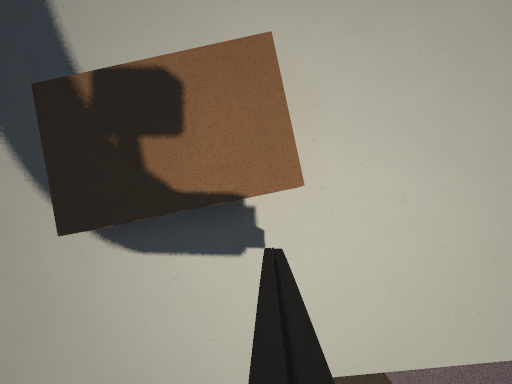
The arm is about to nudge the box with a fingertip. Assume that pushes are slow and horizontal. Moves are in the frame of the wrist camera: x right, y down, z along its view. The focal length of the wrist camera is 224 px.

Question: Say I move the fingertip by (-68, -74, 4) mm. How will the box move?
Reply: It slides along with almost no turn.

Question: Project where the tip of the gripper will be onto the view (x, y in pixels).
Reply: (184, 158)
